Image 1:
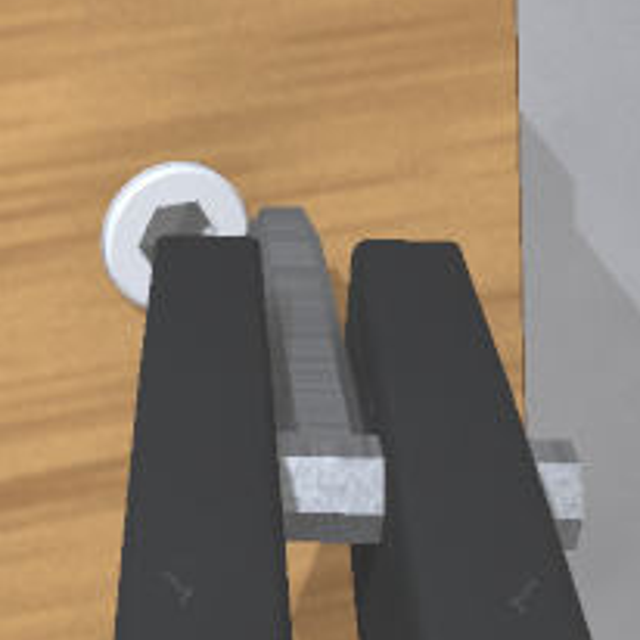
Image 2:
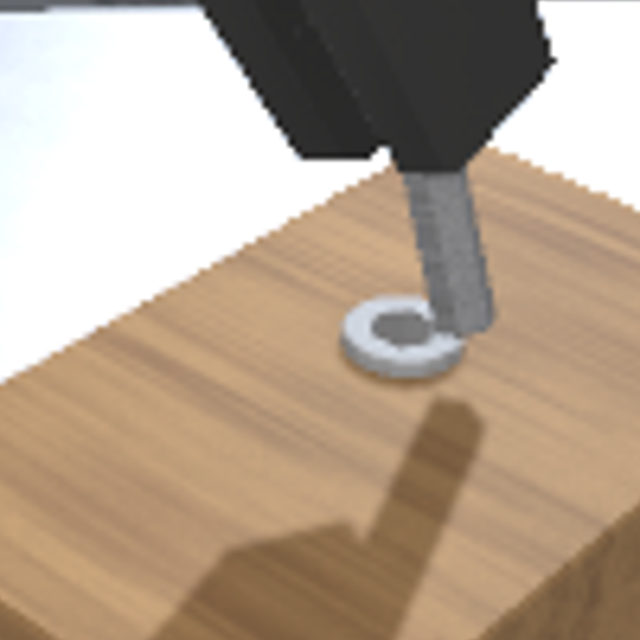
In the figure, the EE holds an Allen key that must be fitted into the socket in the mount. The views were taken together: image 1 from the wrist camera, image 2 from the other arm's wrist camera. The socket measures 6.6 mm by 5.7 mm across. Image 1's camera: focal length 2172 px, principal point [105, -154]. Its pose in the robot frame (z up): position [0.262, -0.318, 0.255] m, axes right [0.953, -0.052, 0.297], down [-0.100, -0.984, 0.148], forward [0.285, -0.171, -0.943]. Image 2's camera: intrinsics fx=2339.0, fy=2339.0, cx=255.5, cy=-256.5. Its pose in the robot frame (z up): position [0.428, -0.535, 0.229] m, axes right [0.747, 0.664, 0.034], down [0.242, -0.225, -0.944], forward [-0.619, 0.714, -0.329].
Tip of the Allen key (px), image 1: [280, 237]
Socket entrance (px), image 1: [179, 241]
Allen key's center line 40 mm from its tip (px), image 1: [323, 477]
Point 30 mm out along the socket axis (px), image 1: [332, 389]
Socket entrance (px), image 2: [403, 328]
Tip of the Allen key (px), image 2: [466, 326]
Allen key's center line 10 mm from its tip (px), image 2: [445, 226]
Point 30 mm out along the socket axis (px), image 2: [421, 47]
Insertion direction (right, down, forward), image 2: [-0.03, 0.94, 0.33]
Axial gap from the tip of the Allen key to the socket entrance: 3.3 mm
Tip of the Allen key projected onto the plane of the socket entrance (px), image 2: [464, 357]
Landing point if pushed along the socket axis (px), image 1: [265, 224]
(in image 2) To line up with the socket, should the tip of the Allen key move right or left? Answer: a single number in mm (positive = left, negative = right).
6.0
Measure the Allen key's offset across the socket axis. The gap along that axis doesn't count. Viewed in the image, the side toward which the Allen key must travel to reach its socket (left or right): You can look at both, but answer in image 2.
Left
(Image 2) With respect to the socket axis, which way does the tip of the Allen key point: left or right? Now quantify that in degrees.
Right, 15°
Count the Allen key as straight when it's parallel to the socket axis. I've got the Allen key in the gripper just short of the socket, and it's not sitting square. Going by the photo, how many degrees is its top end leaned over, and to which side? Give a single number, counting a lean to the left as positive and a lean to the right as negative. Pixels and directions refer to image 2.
15°
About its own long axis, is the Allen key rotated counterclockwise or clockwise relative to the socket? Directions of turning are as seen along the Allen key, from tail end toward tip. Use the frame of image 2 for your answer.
Clockwise
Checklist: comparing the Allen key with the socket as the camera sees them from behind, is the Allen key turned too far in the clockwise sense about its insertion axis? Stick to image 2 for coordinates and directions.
Yes
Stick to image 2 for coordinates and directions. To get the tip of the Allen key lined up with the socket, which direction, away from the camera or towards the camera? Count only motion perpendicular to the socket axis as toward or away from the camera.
Away
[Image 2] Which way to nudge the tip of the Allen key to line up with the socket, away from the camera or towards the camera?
Away
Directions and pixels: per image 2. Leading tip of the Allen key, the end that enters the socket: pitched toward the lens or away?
Toward the lens
